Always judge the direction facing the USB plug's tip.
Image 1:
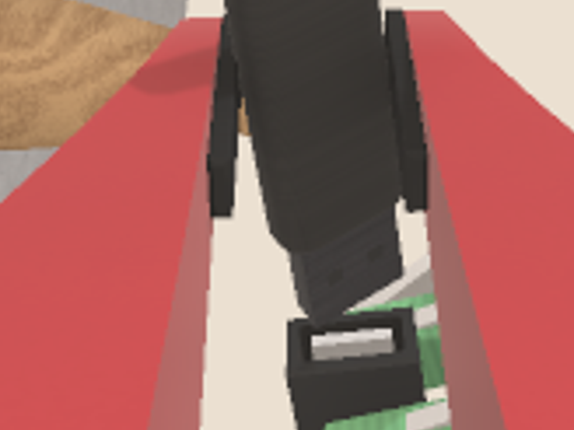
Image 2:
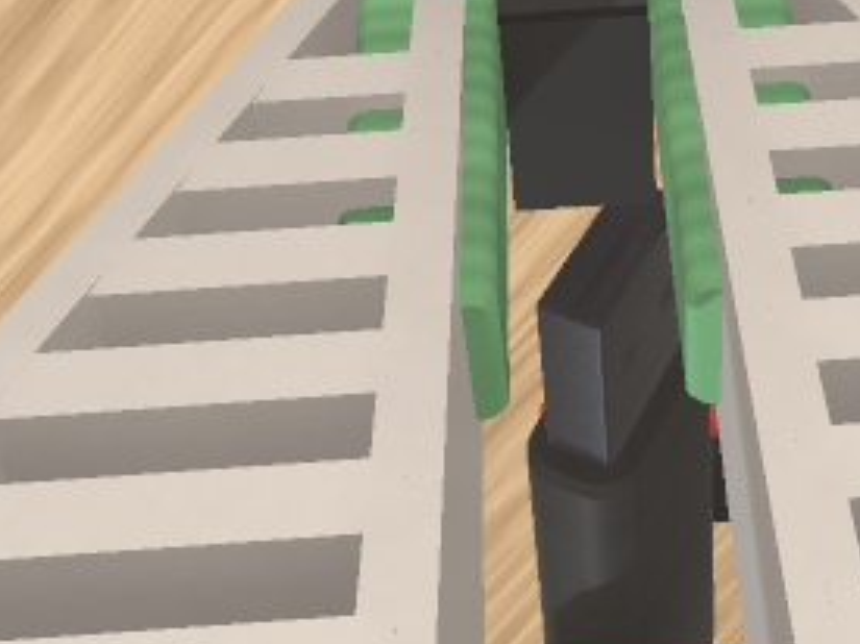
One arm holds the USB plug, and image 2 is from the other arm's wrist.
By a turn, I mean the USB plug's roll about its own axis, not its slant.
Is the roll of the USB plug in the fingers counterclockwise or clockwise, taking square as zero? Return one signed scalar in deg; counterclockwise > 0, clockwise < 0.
-29
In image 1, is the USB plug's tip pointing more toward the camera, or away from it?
Away
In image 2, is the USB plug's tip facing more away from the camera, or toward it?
Toward
